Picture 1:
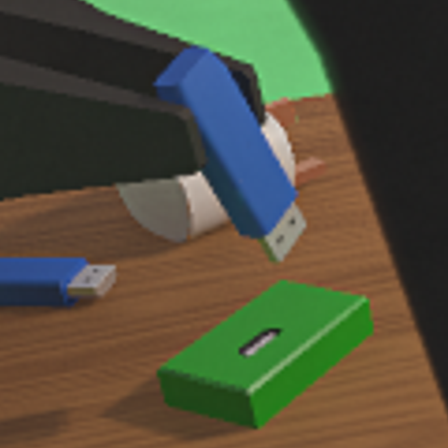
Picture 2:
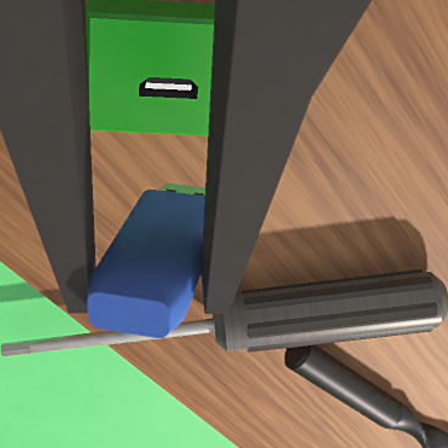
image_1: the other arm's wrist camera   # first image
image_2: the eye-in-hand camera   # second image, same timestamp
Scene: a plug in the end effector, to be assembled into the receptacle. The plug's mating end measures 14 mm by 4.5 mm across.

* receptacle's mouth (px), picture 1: [258, 341]
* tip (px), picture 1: [286, 244]
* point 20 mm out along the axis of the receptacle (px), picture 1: [242, 272]
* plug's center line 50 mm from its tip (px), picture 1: [182, 67]
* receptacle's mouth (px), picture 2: [168, 87]
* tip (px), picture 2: [188, 194]
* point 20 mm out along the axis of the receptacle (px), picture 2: [173, 126]
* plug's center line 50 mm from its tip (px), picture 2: [128, 314]
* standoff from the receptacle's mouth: 28.0 mm
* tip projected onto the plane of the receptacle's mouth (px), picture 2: [179, 134]
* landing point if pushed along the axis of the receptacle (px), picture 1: [306, 343]
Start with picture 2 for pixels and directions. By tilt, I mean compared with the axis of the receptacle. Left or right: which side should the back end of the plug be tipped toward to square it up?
Right
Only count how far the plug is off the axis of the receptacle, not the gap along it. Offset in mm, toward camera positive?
-12.9 mm
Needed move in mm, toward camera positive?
12.9 mm
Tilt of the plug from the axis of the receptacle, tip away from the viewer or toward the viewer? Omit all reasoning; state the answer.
away
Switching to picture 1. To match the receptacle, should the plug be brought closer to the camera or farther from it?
Farther
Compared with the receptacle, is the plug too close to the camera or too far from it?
Too close
